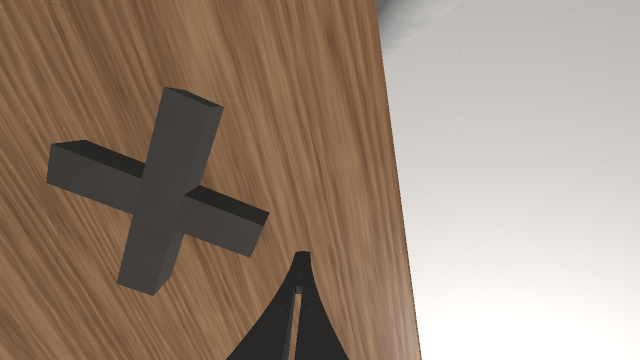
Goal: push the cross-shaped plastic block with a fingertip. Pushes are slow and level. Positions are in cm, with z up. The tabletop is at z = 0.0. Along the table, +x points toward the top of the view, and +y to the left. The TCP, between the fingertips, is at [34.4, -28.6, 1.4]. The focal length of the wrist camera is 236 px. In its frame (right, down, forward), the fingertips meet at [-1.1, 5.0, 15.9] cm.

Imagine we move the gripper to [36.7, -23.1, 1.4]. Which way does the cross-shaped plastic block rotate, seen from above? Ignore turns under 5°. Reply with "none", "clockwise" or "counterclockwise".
none
